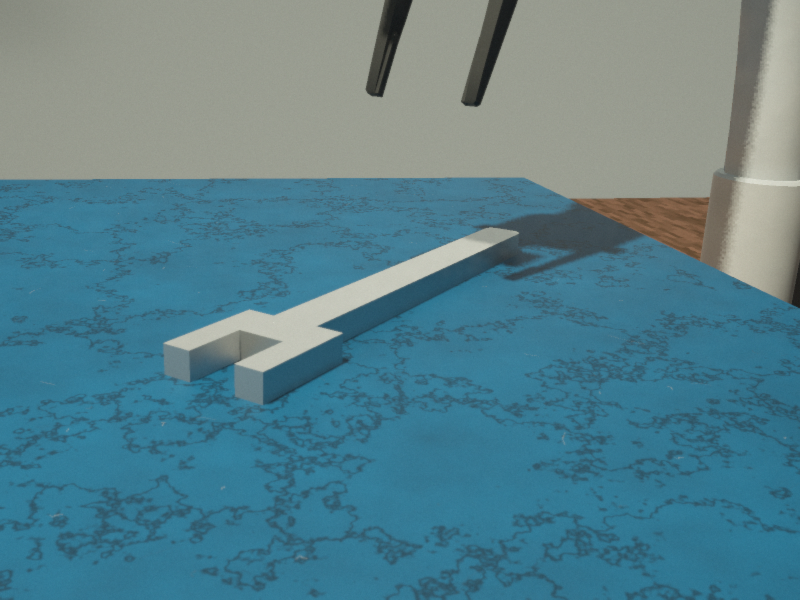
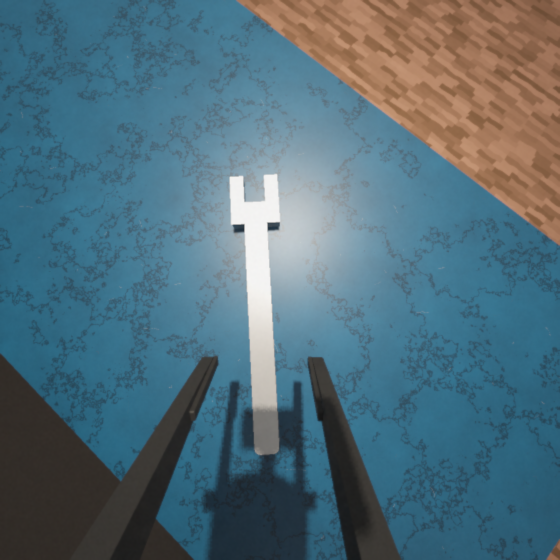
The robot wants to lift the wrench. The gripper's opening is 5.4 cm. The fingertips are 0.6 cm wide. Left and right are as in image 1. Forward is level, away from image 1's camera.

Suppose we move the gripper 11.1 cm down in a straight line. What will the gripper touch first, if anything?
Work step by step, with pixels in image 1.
Path of the gripper's tip: [420, 99] to [411, 292]
Height above the table: 10.6 cm to -0.5 cm
After 10.6 cm, a finger hits the table at [375, 276].
Answer: The table
